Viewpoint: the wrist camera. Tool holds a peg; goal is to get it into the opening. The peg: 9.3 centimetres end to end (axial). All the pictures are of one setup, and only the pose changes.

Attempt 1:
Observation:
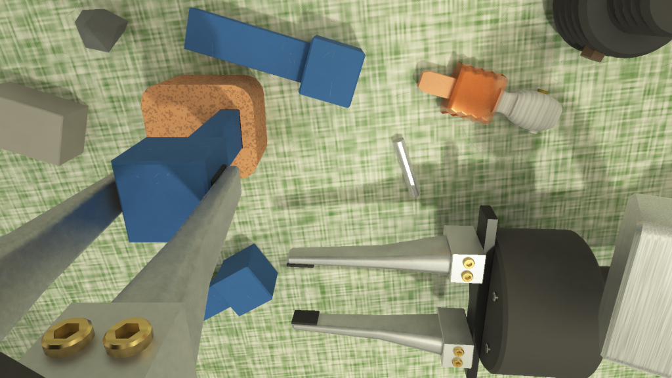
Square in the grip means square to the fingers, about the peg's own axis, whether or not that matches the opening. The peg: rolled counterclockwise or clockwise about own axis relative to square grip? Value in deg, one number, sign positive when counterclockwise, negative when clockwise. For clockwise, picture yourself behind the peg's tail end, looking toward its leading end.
0
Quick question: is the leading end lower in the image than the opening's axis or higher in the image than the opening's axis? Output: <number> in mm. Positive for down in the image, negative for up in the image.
0.0
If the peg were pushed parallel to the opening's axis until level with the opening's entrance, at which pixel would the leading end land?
(231, 129)

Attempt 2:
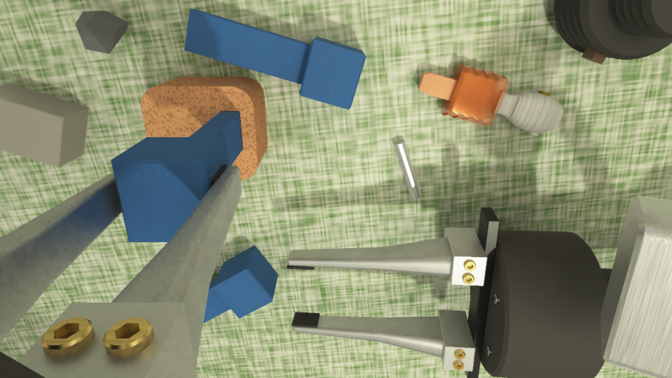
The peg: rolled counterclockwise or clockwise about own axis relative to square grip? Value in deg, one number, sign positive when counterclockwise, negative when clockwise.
0
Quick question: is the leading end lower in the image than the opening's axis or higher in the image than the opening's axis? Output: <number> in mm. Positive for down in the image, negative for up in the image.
0.0
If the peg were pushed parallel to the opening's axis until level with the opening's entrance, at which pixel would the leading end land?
(231, 130)

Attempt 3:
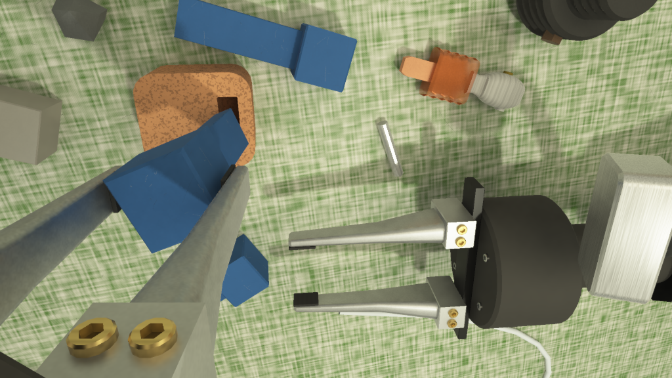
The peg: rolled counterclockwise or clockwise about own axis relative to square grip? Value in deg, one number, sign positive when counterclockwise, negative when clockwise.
22
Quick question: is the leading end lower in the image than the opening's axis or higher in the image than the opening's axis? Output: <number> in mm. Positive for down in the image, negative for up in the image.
5.8
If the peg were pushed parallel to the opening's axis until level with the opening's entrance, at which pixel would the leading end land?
(232, 127)

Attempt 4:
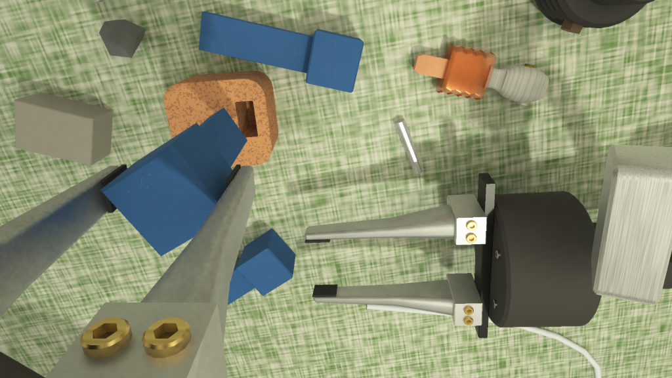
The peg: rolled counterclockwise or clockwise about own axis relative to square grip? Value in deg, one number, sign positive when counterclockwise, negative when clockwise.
31
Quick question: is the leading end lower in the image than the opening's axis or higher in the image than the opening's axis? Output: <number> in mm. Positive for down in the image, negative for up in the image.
-0.7
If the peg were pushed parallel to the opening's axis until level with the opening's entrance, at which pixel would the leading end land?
(237, 118)

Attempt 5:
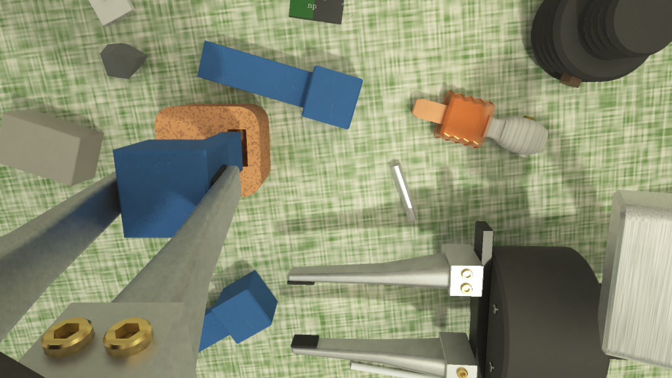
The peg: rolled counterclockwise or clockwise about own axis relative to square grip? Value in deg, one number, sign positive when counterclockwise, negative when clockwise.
0
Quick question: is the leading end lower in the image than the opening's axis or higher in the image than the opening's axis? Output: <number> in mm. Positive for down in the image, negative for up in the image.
0.0
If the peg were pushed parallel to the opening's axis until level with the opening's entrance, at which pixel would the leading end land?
(237, 148)

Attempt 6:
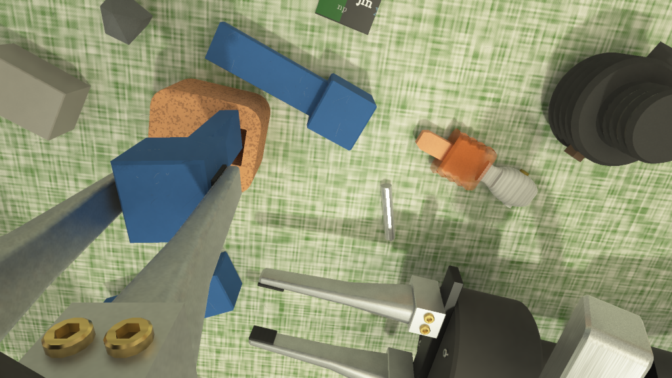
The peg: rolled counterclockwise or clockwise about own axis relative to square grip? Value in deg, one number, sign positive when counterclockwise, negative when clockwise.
1
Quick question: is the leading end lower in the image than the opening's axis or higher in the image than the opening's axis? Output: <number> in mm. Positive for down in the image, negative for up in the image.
-9.8
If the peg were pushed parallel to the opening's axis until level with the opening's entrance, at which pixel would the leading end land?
(231, 128)

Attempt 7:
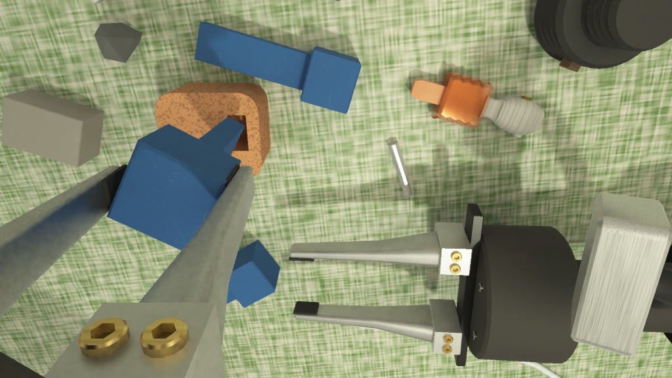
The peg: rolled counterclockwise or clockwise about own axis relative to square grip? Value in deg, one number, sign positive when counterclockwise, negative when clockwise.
-29
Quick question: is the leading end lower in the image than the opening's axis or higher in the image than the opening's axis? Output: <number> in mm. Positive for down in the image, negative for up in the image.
-2.5
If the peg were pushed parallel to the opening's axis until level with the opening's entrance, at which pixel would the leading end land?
(235, 129)

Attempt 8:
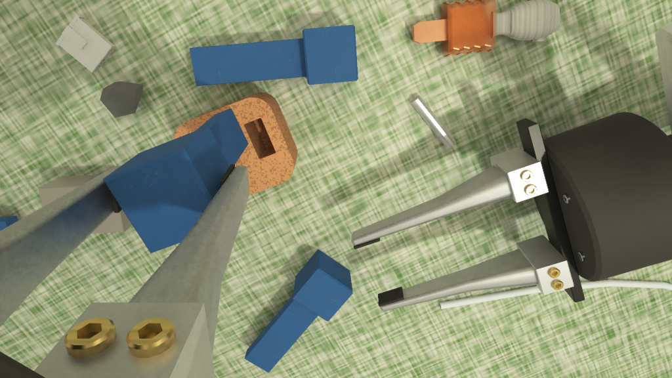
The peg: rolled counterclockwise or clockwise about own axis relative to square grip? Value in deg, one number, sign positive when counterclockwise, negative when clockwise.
21
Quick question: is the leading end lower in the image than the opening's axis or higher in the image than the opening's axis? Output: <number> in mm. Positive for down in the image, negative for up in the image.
-7.1
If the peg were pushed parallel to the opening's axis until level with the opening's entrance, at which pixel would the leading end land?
(235, 126)
